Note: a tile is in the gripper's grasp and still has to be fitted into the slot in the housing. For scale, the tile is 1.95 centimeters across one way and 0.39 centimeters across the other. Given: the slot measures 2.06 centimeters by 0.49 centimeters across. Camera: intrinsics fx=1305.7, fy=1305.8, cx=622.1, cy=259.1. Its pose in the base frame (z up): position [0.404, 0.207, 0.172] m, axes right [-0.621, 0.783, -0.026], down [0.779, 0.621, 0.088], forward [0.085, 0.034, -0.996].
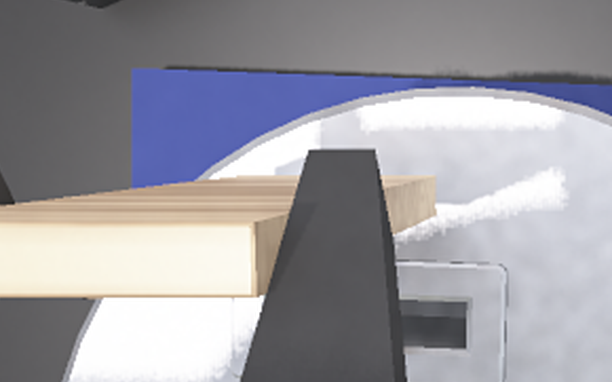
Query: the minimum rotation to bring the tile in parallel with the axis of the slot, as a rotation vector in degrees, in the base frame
[1, 0, 0]

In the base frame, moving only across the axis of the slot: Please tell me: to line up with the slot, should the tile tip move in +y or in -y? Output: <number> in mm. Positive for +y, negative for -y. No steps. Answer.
9.3

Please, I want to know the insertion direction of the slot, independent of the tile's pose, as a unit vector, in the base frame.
[0.00, 0.00, -1.00]

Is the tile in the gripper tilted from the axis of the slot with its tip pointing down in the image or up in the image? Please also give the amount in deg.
Up, 1°

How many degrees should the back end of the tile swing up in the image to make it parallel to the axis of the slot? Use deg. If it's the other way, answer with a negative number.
1

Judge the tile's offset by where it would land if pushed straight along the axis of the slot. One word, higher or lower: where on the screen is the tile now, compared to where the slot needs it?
higher

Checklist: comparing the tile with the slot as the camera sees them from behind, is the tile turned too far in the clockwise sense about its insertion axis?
No

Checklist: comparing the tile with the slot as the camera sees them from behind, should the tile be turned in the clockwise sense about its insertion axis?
Yes

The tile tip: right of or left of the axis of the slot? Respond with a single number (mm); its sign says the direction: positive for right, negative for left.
-1.3

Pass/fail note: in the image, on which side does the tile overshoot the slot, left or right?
Left

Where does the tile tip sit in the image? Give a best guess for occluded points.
[336, 195]

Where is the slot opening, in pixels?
[366, 322]

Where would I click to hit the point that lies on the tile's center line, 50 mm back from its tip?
[145, 241]

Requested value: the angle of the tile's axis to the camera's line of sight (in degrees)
13°

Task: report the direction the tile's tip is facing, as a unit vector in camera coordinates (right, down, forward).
[0.01, -0.10, 0.99]

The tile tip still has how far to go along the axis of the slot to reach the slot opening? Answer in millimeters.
Unclear from nearly end-on: about 0 to 8 mm. A look from the side would settle it.

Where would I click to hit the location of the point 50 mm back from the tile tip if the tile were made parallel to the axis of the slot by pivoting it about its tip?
[132, 228]

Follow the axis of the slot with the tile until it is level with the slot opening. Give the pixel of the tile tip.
[351, 193]

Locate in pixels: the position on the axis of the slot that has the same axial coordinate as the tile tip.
[352, 331]
